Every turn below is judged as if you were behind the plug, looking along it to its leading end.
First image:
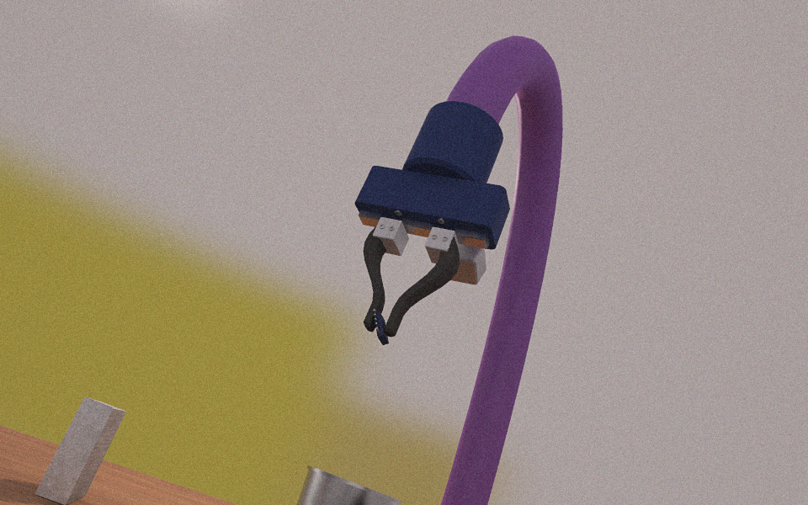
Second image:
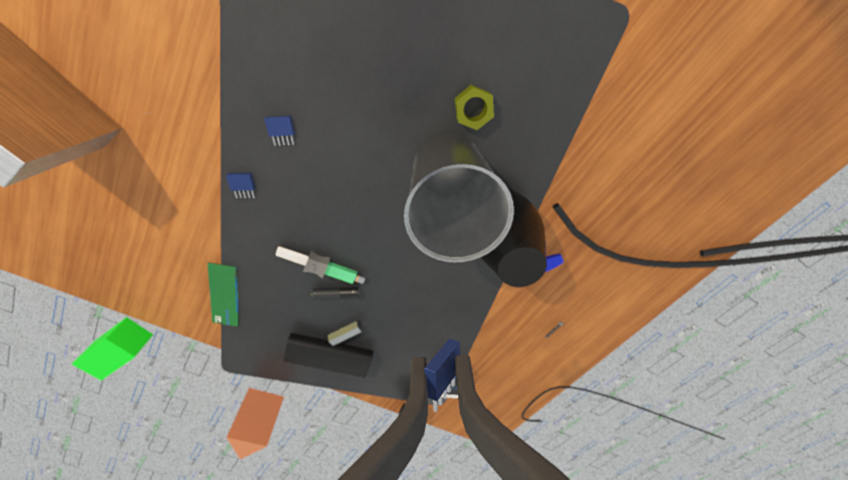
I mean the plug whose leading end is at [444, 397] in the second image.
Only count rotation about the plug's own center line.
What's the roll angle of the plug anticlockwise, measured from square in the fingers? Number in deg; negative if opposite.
-32
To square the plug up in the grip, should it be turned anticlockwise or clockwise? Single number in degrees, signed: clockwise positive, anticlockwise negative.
-32
